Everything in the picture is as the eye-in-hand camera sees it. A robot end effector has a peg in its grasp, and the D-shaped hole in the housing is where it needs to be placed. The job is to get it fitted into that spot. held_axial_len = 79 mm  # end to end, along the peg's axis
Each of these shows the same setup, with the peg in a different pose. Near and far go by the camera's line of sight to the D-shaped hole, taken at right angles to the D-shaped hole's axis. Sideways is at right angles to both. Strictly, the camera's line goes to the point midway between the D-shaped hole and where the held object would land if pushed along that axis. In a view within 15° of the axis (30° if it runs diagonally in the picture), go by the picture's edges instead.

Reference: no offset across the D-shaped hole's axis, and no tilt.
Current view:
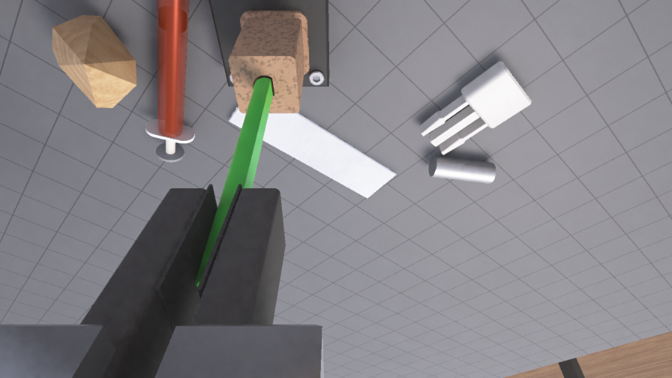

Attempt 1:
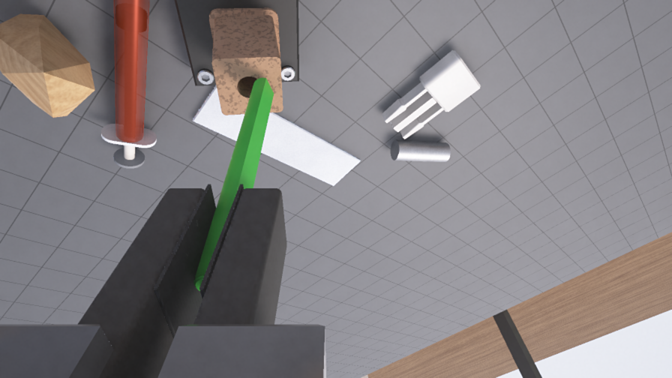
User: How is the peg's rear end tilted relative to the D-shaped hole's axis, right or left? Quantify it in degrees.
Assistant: 11° left

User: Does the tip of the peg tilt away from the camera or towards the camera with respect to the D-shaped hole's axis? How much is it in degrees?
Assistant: 2° away

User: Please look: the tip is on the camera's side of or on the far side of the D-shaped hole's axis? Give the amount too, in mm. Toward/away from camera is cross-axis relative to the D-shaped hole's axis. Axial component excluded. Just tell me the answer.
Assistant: 0.5 mm to the camera's side

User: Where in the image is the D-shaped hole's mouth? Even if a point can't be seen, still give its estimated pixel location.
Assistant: (249, 87)

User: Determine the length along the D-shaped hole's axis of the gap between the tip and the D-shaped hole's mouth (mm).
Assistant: 0.8

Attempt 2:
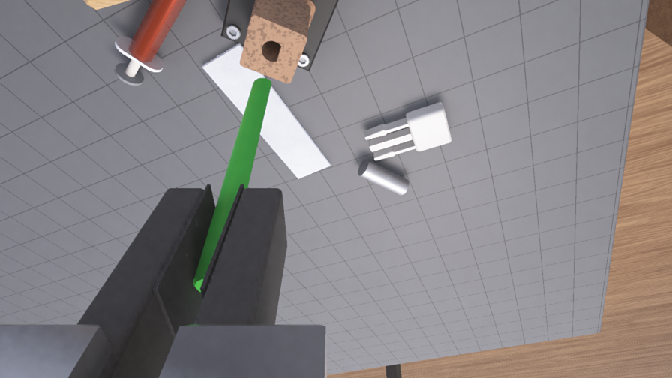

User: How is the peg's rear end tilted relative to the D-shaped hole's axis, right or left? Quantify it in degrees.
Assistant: 0°

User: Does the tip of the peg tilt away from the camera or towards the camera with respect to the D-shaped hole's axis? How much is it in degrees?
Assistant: 0°

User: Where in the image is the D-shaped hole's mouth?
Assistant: (272, 51)

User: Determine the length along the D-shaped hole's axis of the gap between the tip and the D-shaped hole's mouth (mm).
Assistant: 27.5

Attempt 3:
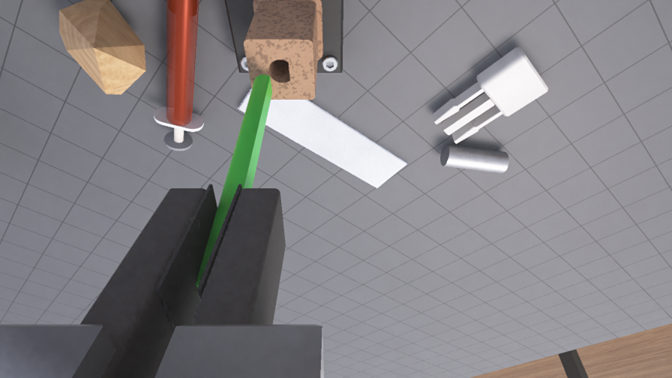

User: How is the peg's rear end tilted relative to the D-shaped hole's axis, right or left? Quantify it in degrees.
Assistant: 0°

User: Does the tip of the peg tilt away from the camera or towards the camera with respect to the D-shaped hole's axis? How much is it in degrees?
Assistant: 0°

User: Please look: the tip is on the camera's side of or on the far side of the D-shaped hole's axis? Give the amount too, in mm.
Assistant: 6.0 mm to the far side

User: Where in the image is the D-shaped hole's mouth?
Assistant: (281, 71)

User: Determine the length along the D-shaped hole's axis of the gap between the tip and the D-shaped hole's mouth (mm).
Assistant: 0.7

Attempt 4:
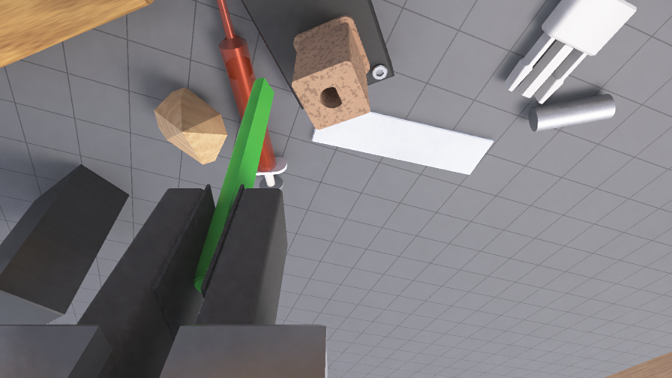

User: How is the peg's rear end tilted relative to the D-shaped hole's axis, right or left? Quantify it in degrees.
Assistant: 0°

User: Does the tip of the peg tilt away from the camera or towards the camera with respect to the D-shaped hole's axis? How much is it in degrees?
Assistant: 0°

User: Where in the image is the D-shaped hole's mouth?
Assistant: (332, 98)

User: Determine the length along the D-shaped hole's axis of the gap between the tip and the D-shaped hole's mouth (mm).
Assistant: 0.2

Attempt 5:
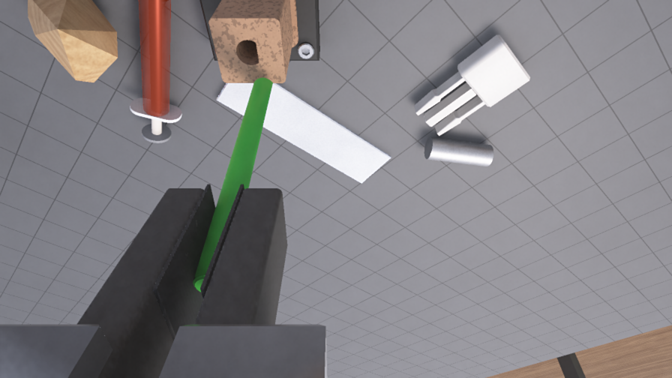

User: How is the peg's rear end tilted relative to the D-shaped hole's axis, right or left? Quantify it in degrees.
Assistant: 0°

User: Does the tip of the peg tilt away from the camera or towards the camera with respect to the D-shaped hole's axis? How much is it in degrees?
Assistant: 0°

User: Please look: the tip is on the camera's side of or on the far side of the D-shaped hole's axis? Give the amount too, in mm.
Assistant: 9.1 mm to the far side

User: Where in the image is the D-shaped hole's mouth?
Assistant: (249, 52)

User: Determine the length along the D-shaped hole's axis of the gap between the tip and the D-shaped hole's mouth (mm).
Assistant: 2.1
